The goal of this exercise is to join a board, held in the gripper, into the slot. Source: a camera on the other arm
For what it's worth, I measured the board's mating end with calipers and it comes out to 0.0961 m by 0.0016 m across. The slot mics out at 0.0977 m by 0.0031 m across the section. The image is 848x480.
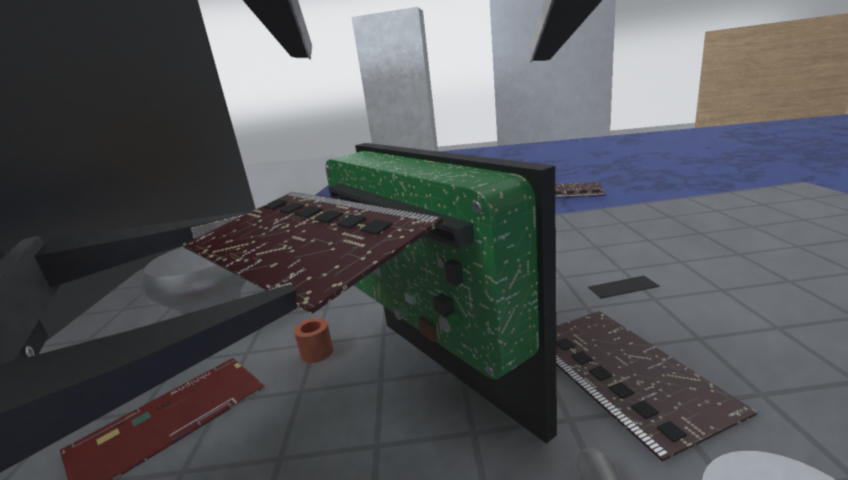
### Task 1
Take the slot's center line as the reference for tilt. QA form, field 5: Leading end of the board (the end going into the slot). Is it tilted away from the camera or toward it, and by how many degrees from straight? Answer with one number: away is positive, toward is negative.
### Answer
7°
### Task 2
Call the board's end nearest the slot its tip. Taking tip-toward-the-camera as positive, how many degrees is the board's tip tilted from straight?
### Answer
-7 degrees
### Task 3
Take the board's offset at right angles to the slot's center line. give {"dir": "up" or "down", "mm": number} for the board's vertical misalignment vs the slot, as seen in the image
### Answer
{"dir": "up", "mm": 6.2}
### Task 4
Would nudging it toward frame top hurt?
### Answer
Yes
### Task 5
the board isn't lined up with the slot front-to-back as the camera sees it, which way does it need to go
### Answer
back, away from the camera
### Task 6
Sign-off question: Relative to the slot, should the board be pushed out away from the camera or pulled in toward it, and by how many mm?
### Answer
Out away from the camera, 1.9 mm
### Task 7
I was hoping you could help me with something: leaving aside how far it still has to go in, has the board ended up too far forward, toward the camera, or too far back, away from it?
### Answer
forward
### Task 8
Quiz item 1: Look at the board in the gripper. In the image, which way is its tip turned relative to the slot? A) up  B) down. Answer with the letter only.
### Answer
A
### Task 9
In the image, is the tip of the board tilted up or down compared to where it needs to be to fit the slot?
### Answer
up
